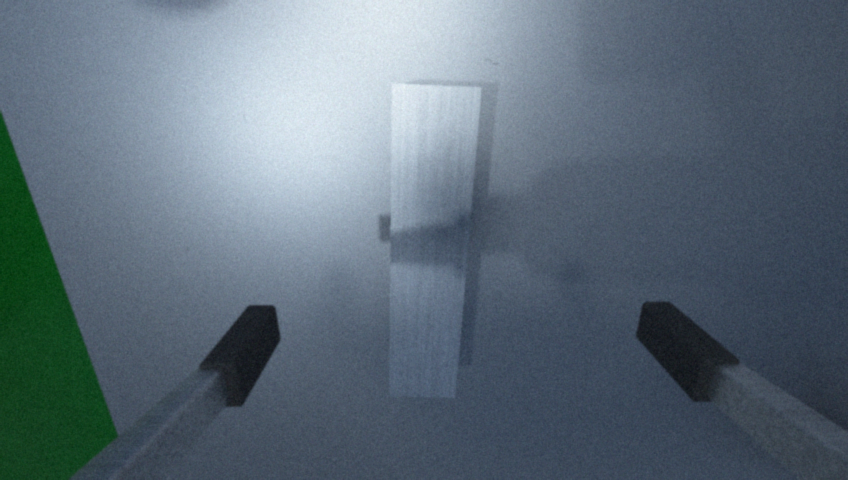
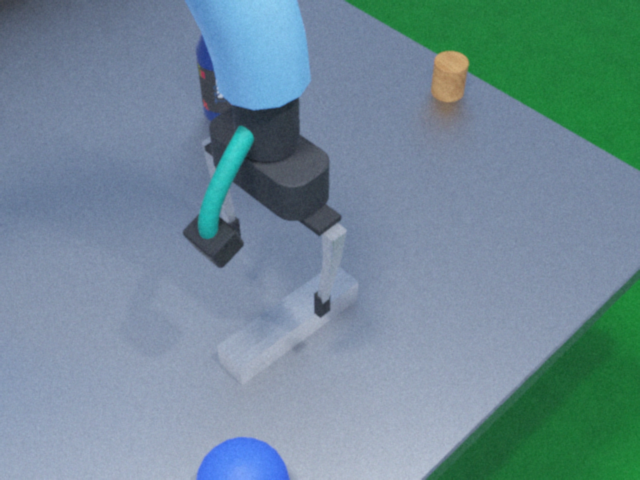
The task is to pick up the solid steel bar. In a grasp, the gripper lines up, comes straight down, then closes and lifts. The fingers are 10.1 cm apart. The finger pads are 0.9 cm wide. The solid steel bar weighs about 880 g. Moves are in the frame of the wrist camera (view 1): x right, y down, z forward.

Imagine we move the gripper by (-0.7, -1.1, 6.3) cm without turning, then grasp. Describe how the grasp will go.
It's held firmly, and lifts cleanly.

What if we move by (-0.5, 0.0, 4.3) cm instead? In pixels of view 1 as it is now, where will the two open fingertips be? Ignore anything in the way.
(308, 299) and (564, 296)

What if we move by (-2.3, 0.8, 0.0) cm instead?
(195, 349) and (555, 346)
